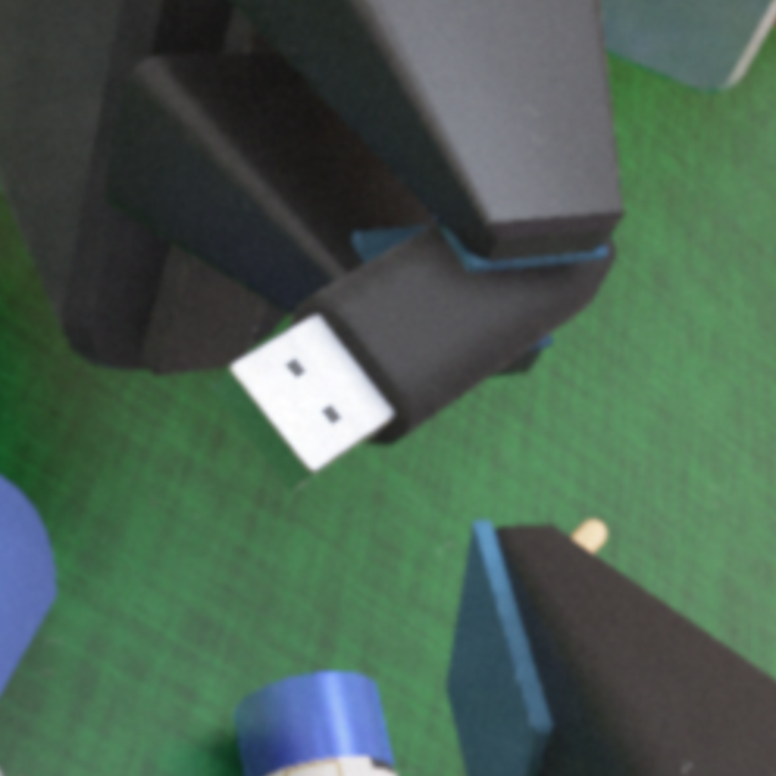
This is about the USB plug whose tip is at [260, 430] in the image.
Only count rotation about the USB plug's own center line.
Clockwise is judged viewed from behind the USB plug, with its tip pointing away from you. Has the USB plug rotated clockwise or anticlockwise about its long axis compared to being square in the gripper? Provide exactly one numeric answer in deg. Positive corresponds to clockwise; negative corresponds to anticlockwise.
-16
